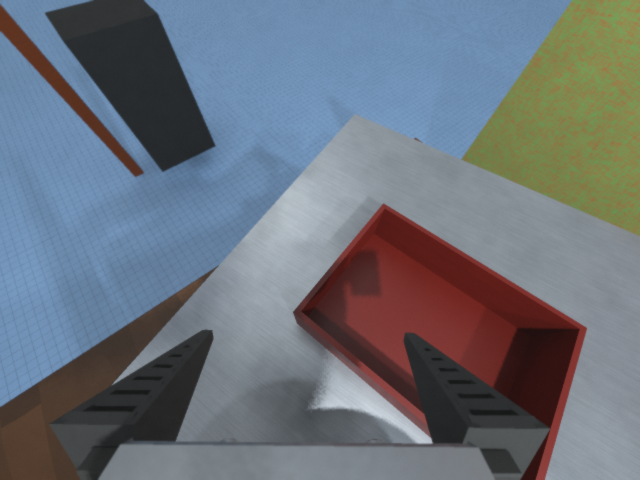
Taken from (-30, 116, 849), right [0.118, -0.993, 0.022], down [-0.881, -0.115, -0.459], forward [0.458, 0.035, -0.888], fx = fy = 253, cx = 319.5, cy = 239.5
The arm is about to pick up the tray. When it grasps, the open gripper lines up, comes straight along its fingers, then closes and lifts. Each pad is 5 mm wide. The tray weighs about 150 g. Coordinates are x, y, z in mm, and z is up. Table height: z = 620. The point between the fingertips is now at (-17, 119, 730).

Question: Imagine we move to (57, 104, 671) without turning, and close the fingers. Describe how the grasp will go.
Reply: The fingers miss it, and close on air.

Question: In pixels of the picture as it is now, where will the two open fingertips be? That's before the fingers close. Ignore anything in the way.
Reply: (288, 247) and (397, 249)

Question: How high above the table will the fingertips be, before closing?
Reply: 51 mm
